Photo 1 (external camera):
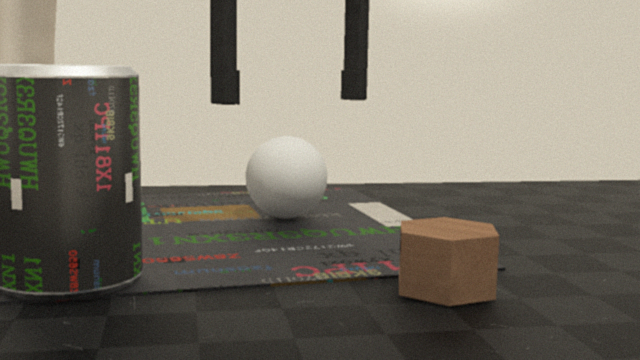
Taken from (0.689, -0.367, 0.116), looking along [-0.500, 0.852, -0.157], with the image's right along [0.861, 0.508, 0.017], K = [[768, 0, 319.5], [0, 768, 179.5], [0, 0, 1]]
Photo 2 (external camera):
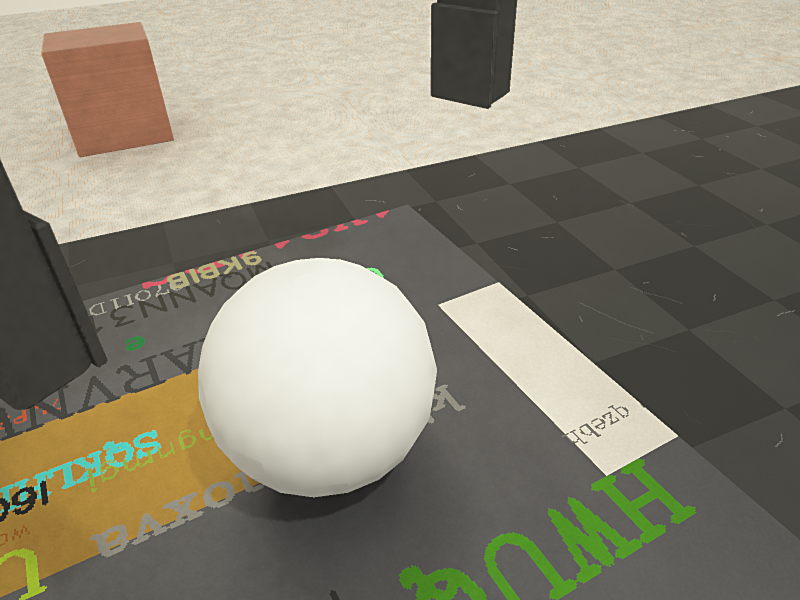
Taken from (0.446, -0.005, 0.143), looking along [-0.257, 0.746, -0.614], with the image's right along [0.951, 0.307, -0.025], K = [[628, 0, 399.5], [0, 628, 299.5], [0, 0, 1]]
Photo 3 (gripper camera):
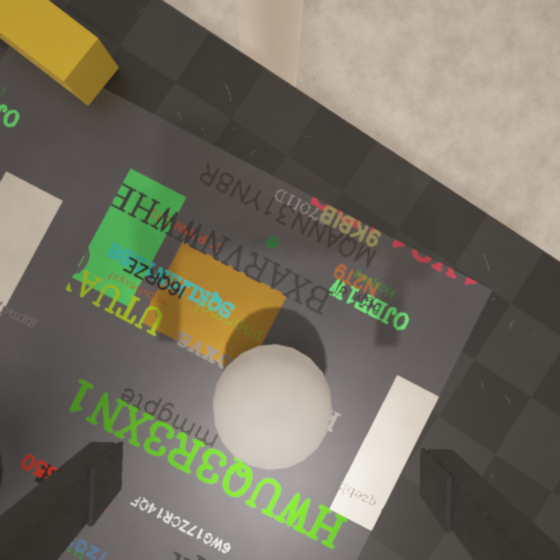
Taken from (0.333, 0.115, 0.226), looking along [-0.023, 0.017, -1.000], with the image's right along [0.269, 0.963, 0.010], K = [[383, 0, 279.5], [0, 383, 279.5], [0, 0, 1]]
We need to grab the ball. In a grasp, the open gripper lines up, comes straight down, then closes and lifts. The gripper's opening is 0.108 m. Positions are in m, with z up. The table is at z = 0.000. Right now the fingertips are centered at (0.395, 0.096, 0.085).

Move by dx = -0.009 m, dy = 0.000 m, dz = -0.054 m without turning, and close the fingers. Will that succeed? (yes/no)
yes
